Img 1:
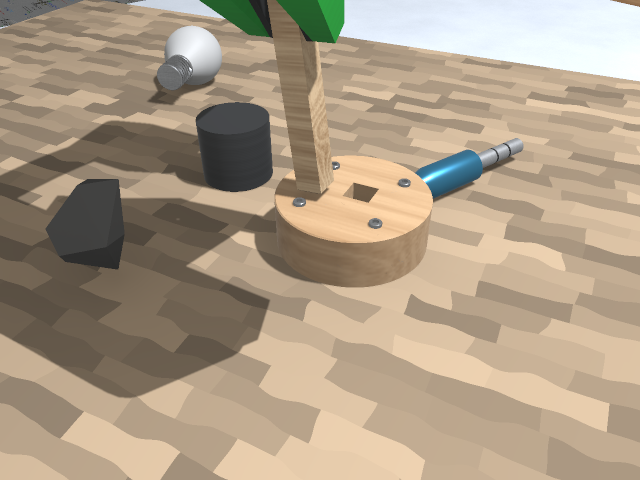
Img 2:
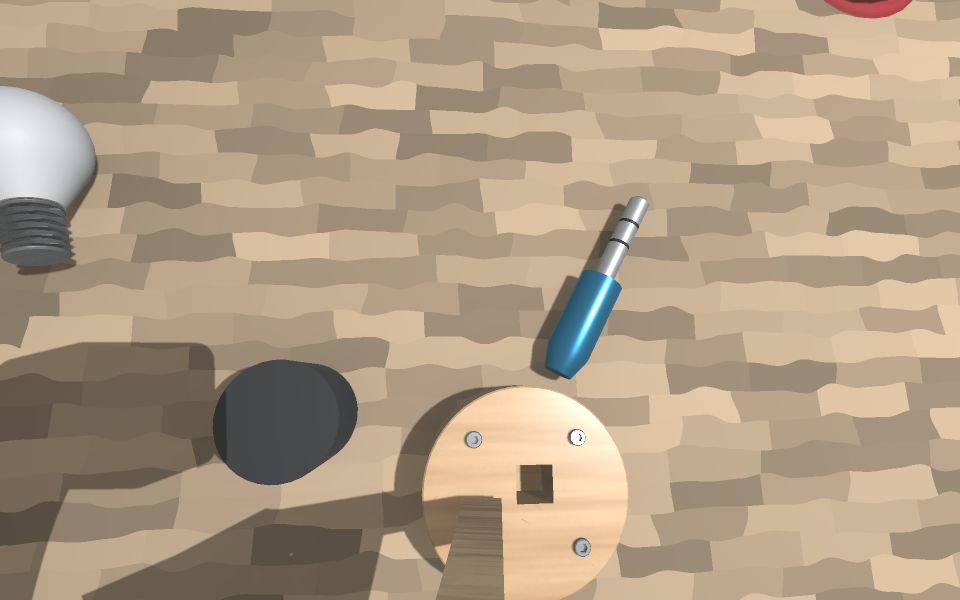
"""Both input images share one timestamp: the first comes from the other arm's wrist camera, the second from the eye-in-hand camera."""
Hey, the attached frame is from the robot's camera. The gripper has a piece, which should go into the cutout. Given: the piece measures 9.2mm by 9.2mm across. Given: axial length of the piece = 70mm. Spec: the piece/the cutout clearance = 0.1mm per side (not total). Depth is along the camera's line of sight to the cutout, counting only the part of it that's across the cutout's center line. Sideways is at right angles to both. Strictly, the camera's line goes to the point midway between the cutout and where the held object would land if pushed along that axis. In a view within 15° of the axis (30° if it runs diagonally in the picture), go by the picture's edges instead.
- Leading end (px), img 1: [315, 186]
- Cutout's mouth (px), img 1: [360, 192]
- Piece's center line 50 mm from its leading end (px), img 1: [295, 35]
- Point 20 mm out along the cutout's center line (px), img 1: [363, 139]
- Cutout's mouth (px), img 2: [534, 484]
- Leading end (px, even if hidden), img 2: [482, 516]
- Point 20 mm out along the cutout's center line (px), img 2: [552, 504]
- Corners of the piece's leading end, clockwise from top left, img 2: [466, 498], [499, 499], [498, 534], [465, 533]
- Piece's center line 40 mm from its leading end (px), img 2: [474, 591]
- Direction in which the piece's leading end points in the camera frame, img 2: [0.04, 0.16, 0.99]
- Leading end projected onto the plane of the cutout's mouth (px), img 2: [481, 513]
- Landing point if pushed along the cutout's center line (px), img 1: [316, 192]

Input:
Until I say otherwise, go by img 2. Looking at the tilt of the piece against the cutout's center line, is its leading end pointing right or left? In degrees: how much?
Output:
Right, 6 deg

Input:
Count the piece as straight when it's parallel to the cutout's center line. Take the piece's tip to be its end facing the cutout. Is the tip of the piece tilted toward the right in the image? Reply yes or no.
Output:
yes

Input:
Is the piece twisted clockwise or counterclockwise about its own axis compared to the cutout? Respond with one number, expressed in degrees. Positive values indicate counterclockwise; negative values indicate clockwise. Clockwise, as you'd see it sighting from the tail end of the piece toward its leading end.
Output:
-2

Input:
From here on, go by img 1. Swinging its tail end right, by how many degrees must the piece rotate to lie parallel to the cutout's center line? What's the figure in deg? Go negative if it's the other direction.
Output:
6

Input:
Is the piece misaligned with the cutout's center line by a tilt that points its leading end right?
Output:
Yes

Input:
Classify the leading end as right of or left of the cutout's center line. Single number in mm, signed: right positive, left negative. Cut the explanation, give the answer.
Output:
-15

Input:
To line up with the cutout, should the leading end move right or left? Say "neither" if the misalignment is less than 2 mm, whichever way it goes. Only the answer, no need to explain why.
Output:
Right
